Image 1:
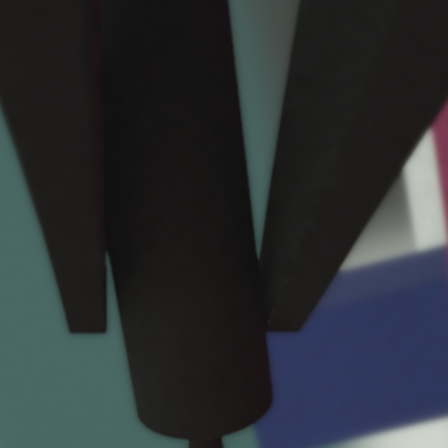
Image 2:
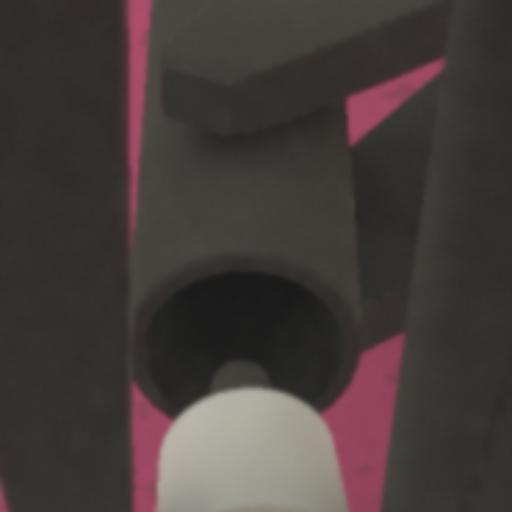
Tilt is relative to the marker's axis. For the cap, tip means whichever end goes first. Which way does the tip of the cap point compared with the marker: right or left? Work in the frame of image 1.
Right
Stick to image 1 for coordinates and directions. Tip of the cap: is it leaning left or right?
Right.
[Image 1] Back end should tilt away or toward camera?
away
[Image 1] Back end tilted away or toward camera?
toward
